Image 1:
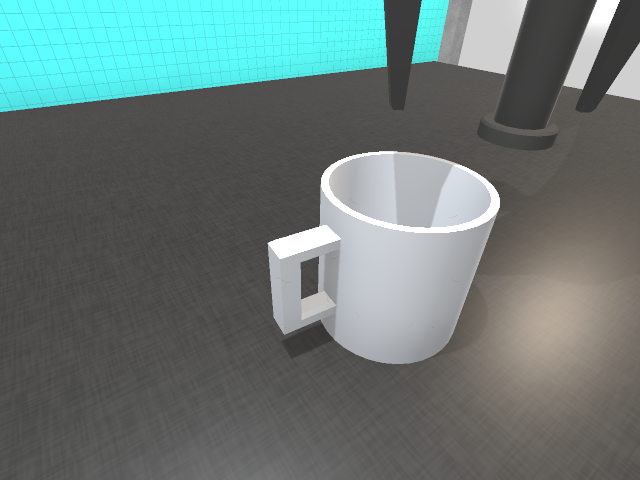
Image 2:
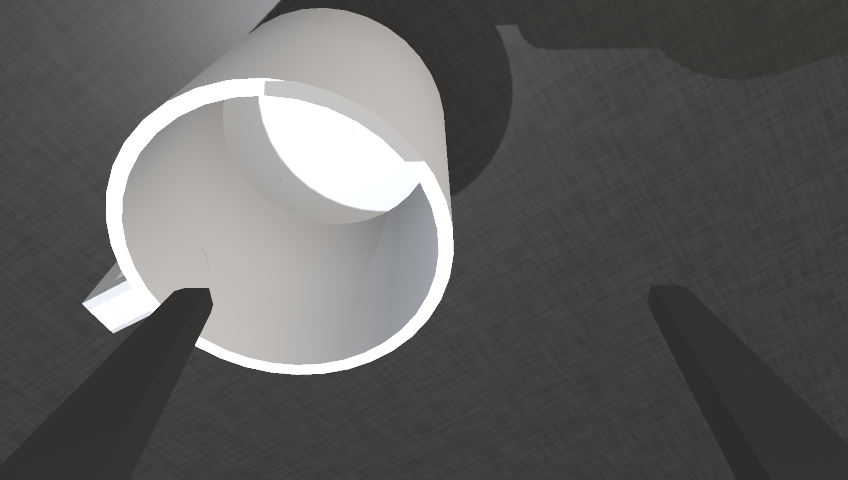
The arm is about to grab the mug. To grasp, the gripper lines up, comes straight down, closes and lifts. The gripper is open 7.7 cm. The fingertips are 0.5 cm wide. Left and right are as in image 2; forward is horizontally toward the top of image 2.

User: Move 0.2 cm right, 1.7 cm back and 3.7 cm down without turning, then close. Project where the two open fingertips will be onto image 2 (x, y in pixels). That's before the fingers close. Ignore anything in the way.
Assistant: (279, 261) and (592, 259)

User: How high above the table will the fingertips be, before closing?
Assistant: 7.2 cm

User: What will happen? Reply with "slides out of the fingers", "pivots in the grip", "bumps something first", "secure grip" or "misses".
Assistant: secure grip
